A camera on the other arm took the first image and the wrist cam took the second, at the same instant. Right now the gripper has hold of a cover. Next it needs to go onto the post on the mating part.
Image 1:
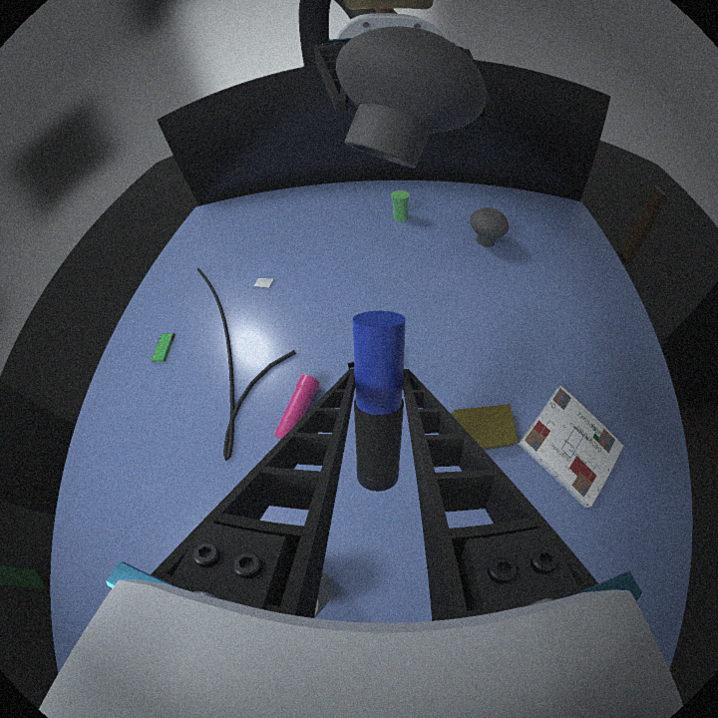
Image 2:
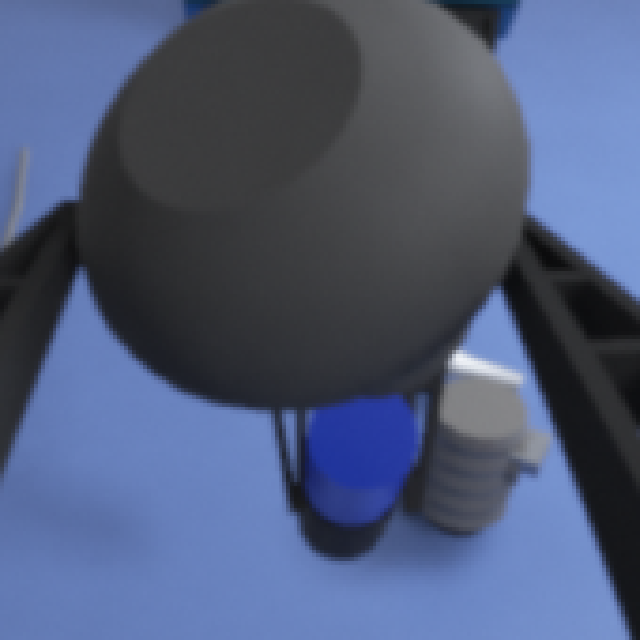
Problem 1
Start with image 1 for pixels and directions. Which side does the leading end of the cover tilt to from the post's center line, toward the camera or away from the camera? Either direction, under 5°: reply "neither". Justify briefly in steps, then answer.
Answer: If it were straight, the cover would be seen about 103° from end-on
It's seen about 96° from end-on
Its tail end leans 103 - 96 = 7° toward the camera, so its leading end points away from the camera
Answer: away
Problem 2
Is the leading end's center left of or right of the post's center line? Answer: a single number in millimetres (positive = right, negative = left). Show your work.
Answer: Leading end at [380, 154], post at [379, 318]
Gap along the axis ≈ 67.7 mm
Pushed straight on, it lands at [382, 319]
Its miss has a component of 3.5 px right
Scale that way ≈ 2.37 px/mm
Offset = 3.5 / 2.37 = 1.5 mm
Answer: 1.5
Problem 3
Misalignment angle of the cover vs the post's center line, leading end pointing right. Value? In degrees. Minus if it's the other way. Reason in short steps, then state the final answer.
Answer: Leading end at [380, 154]
50 mm back along its center line: [424, 52]
If it were straight, that would be at [375, 50]
The difference has a component of 47.6 px right
At about 2.58 px/mm, that's 47.6 / 2.58 = 18.4 mm
Its tail end leans asin(18.4 / 50) = 22° that way, so its leading end points left
Answer: -22
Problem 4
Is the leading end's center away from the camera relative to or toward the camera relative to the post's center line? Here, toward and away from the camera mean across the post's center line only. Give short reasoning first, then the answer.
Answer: Image 1: leading end at [380, 154], post at [379, 318]
Image 2: leading end at [381, 310], post at [363, 436]
Let g be the gap along the axis, d the offset away from image 1's camera, and s the offset to the right in image 1
s ≈ 1.5 mm
In image 1 it looks 63.8 mm out along the axis: 0.95 g + 0.31 d = 63.8
In image 2 it looks 18.5 mm out along the axis: 0.25 g - 0.94 d - 0.23 s = 18.5
Solving: g = 67.8 mm, d = -2.0 mm
Answer: toward
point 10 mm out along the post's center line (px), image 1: [378, 295]
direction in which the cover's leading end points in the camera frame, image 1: [-0.33, 0.77, 0.54]
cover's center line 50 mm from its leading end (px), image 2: [245, 110]
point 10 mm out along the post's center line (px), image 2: [366, 423]
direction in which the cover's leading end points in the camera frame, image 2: [0.41, 0.56, 0.72]
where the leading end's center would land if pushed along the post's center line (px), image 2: [356, 427]
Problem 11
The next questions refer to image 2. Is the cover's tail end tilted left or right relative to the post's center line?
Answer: left
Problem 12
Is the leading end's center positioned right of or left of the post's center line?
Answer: left
